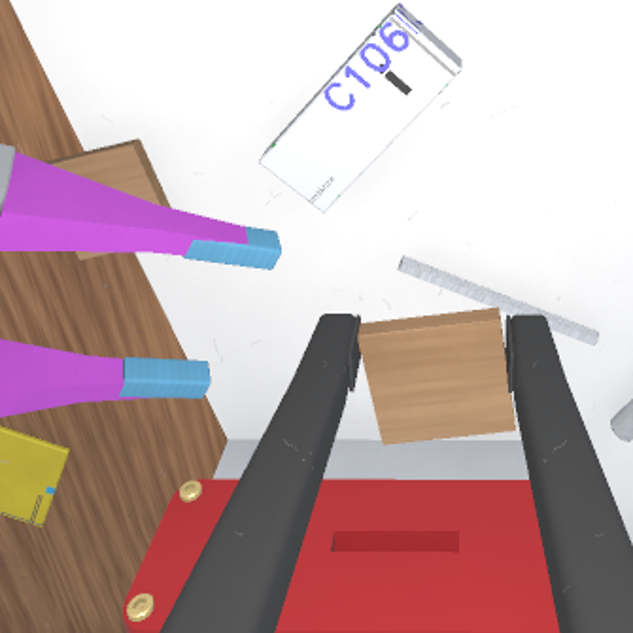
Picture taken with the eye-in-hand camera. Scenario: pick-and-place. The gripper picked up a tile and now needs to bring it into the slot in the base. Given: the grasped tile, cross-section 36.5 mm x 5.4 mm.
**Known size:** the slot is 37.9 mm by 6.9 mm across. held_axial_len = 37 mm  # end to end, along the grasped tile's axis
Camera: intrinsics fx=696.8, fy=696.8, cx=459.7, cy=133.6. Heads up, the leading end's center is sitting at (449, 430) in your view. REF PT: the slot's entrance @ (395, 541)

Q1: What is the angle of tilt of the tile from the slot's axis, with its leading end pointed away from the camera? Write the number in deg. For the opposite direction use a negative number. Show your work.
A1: If it were straight, the tile would be seen about 45° from end-on
It's seen about 46° from end-on
Its back end leans 46 - 45 = 1° farther from the camera, so its leading end points closer to the camera
So: -1

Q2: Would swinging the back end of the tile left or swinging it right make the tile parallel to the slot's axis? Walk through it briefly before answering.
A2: Leading end at (449, 430)
30 mm back along its center line: (432, 342)
If it were straight, that would be at (449, 341)
The difference has a component of 16.6 px left
At about 3.86 px/mm, that's 16.6 / 3.86 = 4.3 mm
Its back end leans asin(4.3 / 30) = 8° that way, so its leading end points right
So: Right

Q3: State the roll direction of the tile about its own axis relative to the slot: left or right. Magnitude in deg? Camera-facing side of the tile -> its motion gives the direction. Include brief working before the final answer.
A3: Across its leading end, its midline runs from (383, 437) to (515, 423)
Matched to the slot, that would run from (383, 437) to (515, 423)
So it's rolled about 0°
So: 0 degrees

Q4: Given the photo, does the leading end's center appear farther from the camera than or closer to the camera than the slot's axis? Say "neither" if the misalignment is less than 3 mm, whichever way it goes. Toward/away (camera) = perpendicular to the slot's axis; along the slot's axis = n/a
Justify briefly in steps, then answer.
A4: Leading end at (449, 430), slot at (395, 541)
Gap along the axis ≈ 43.4 mm
Pushed straight in, it lands at (449, 544)
Its miss has a component of 6.0 px closer to the camera
Scale that way ≈ 3.05 px/mm
Offset = 6.0 / 3.05 = 2.0 mm
So: neither

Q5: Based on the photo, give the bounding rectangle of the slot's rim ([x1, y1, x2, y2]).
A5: [330, 530, 459, 552]

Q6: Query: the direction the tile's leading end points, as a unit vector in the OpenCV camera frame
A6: [0.14, 0.92, 0.37]
